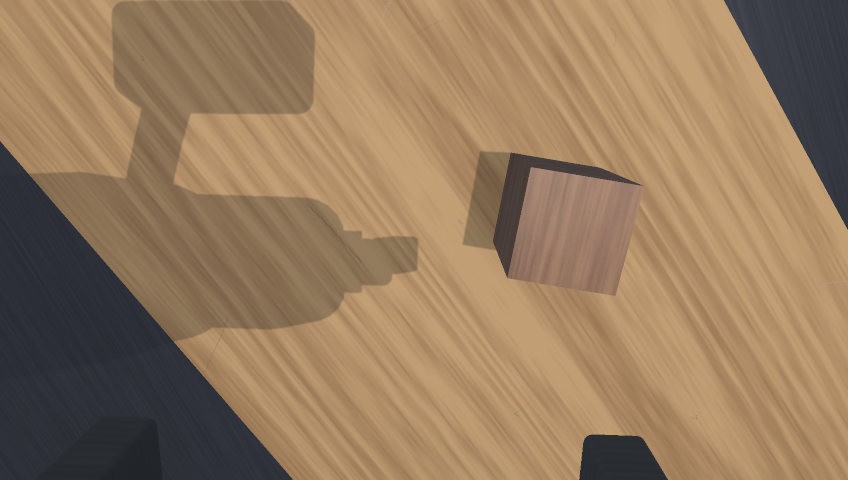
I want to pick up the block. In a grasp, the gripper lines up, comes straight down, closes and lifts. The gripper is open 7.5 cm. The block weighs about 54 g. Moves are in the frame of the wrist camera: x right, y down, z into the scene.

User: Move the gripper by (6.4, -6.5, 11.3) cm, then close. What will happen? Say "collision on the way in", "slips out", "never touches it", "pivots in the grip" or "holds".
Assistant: holds

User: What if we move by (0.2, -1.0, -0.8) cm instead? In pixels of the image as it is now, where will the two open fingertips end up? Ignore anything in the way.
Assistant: (152, 410) and (607, 427)

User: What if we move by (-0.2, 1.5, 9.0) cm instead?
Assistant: (280, 395) and (501, 403)
